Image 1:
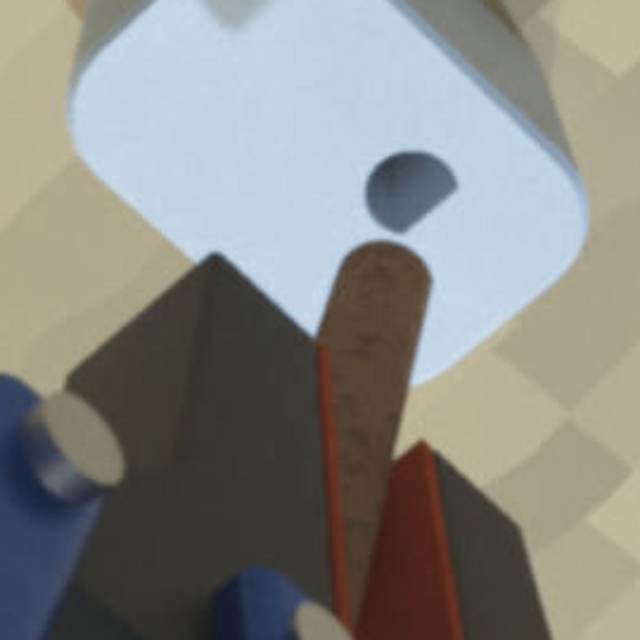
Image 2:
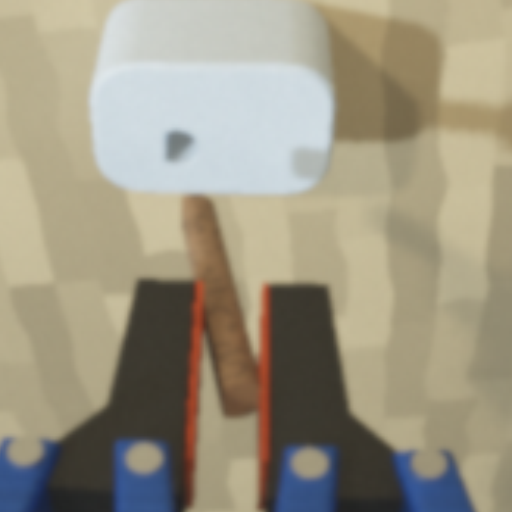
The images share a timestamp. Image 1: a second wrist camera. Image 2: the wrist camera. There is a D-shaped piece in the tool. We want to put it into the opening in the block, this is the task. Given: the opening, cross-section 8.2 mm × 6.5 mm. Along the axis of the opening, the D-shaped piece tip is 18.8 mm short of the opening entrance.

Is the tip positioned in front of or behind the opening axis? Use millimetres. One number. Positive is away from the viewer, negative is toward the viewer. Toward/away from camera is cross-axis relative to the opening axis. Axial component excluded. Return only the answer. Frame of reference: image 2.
-1.5
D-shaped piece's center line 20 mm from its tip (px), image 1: (347, 414)

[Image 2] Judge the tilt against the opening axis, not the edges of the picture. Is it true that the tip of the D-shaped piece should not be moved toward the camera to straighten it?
No

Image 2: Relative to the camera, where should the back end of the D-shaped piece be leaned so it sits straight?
Away from the camera
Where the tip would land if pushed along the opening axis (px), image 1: (370, 172)

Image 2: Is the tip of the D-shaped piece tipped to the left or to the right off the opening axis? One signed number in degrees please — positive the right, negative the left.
-11

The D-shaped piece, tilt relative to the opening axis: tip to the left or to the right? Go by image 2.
Left
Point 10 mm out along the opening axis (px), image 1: (420, 250)
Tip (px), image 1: (384, 285)
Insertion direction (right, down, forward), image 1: [0.01, -0.36, 0.93]
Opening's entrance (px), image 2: (177, 147)
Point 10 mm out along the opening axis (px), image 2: (174, 182)
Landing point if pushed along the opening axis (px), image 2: (198, 143)
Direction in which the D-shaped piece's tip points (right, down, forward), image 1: [0.20, -0.28, 0.94]
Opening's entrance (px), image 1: (411, 193)
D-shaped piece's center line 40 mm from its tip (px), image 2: (232, 377)
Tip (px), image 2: (193, 211)

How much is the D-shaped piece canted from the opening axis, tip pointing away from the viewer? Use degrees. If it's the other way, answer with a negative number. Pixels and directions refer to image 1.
6

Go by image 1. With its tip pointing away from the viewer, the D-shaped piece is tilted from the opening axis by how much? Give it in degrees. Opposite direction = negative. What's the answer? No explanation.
6
